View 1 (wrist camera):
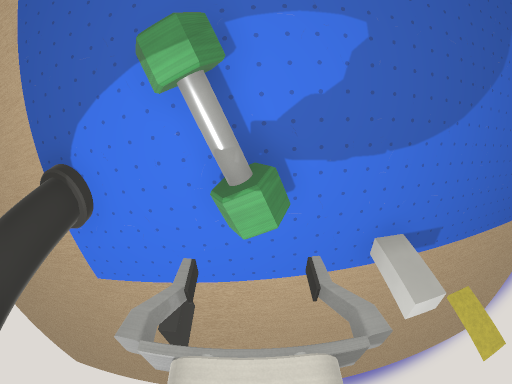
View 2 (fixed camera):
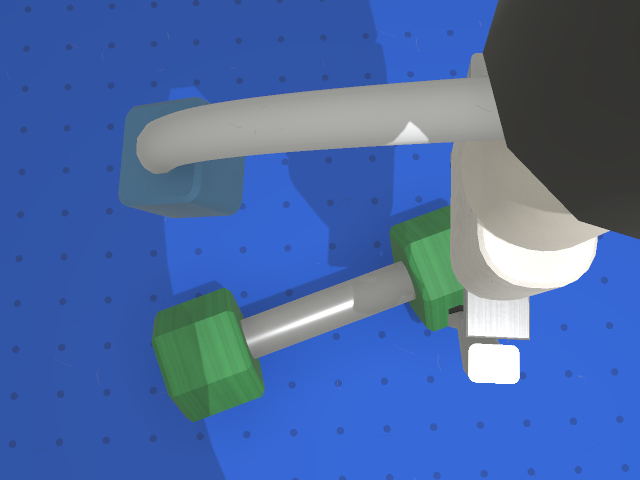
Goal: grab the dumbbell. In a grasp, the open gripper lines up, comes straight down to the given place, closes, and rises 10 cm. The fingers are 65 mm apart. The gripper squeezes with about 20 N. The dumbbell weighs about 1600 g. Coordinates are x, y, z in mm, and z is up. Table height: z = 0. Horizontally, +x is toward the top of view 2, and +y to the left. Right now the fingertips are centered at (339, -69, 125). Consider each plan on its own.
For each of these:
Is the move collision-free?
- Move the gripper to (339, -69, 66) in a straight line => Yes.
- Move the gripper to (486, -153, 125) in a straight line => Yes.
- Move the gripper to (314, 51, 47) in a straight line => No.
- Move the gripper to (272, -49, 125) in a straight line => Yes.
